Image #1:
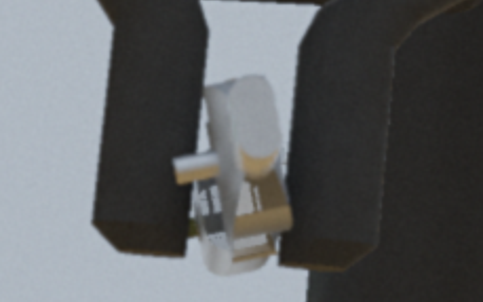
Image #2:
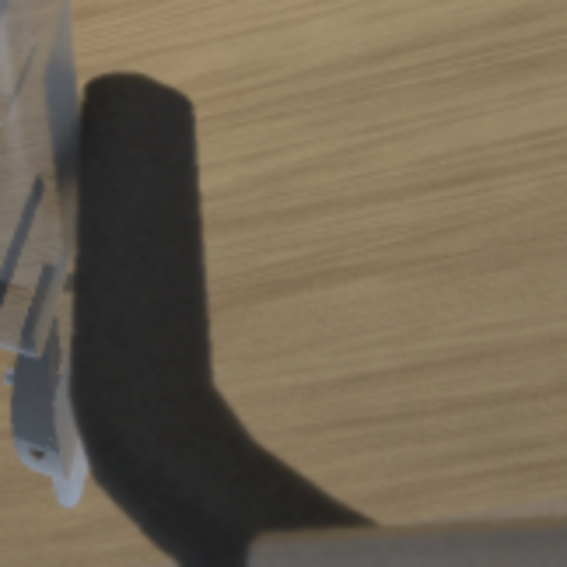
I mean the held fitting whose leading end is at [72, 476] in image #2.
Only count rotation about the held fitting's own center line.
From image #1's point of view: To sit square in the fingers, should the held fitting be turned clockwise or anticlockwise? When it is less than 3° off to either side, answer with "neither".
clockwise
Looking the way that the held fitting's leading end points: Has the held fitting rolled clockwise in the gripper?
yes
